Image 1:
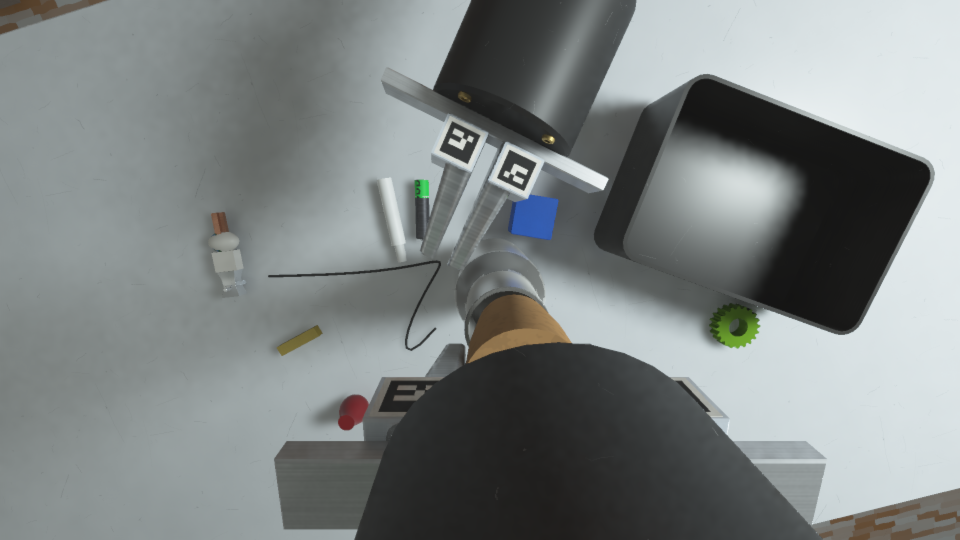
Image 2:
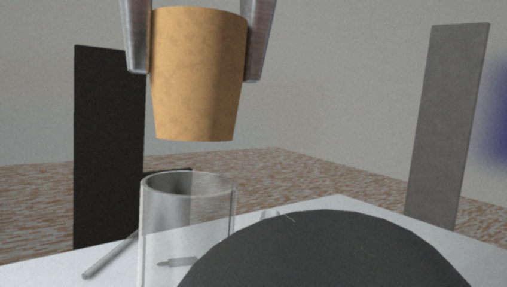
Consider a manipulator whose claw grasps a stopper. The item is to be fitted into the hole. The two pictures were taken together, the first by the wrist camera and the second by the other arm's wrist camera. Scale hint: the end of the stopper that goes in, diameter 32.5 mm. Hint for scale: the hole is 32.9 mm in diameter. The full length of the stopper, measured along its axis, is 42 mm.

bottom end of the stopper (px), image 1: (513,329)
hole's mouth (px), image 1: (508,329)
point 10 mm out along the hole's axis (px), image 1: (509,337)
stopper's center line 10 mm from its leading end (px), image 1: (515,340)
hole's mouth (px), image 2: (190,182)
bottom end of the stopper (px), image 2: (195,138)
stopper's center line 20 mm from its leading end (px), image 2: (196,82)
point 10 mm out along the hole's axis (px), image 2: (191,156)
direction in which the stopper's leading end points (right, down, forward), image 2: [-0.05, 1.00, 0.08]
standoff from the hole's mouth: 1.79 cm
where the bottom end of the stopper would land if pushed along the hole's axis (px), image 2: (192,186)
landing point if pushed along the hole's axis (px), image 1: (510,316)

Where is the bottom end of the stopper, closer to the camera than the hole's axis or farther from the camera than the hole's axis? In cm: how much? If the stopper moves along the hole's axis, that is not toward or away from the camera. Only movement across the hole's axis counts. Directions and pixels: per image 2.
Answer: 0.56 cm closer

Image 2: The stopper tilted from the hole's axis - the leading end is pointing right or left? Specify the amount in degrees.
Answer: 1° right

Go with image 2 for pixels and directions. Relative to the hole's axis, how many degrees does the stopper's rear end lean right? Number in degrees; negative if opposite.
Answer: -1

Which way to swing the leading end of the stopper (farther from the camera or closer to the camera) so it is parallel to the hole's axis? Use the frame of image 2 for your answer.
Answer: farther

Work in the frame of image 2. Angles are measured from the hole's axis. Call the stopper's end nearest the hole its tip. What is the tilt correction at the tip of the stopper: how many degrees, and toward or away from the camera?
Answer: 5° away from the camera

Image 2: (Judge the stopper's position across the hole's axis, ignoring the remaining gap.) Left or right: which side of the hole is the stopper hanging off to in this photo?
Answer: right

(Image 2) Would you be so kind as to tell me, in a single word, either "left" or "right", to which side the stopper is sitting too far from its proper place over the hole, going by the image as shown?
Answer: right

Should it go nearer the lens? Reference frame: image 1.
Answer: No
